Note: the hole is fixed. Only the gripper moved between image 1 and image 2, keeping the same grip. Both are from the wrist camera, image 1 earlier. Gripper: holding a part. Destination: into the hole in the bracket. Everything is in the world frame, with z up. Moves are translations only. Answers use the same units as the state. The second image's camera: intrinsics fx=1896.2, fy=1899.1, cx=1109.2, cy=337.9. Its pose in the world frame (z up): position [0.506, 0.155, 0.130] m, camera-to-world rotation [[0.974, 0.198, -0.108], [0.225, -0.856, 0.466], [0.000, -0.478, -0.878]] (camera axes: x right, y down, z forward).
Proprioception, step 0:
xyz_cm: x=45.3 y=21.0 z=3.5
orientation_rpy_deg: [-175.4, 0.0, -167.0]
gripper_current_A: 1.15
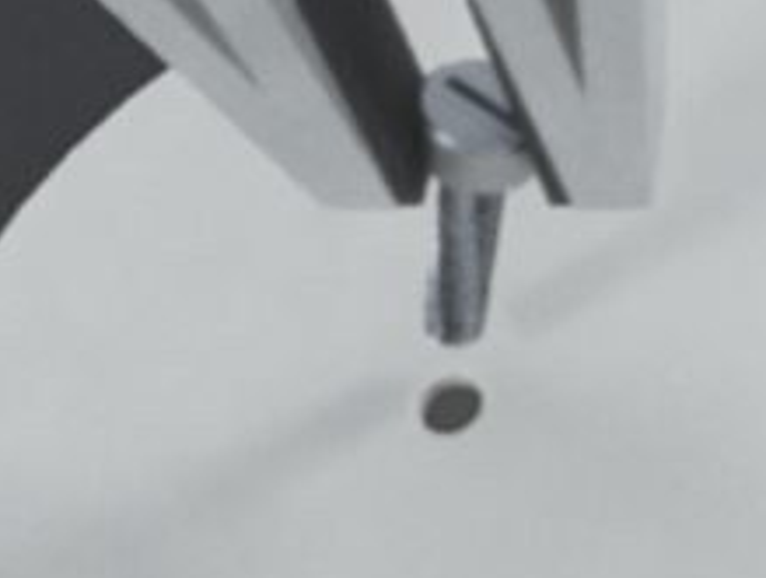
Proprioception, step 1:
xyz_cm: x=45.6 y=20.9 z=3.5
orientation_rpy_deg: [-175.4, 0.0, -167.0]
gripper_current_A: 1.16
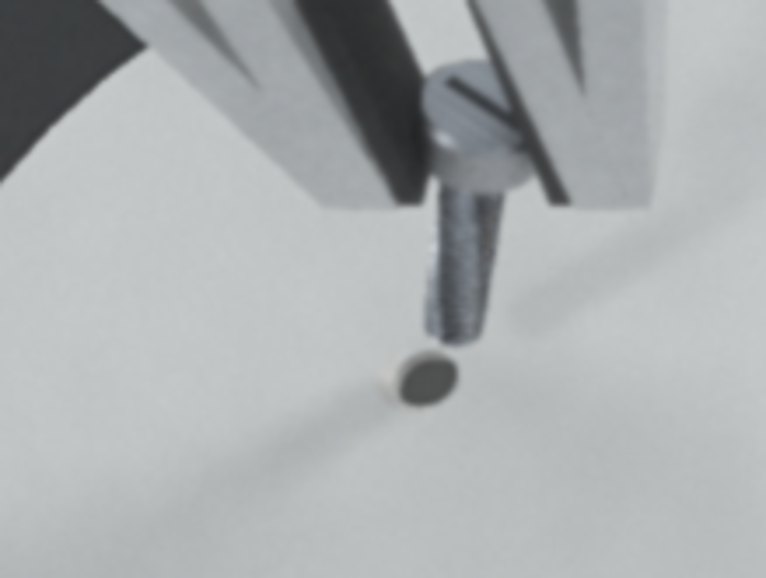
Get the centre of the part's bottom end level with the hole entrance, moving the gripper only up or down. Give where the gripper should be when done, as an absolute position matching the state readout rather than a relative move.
x=45.6 y=20.9 z=3.1
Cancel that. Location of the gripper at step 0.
x=45.3 y=21.0 z=3.5
